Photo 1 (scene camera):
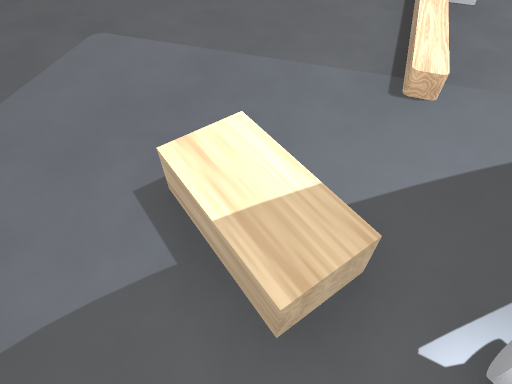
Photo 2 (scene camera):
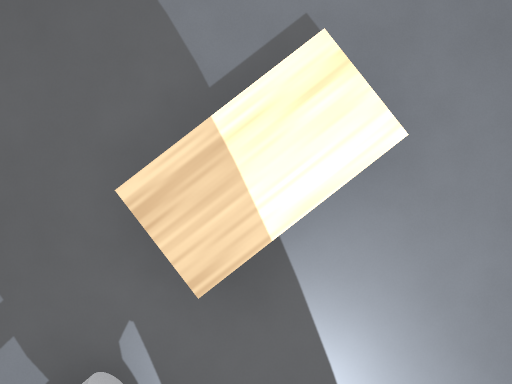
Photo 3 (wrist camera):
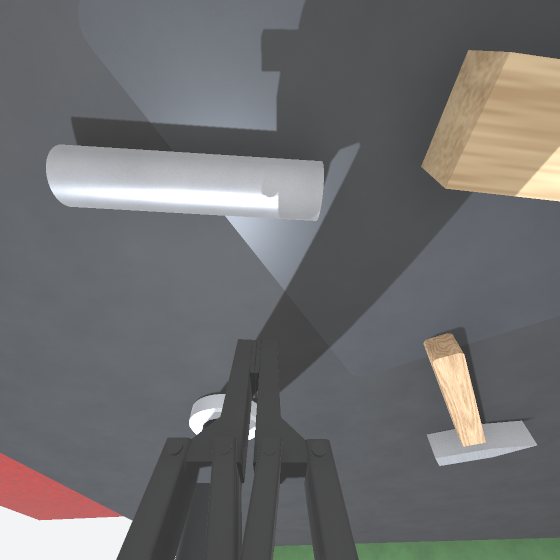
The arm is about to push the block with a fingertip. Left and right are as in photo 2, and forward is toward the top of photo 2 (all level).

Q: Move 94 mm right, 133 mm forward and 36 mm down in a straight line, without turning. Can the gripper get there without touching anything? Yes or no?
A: Yes
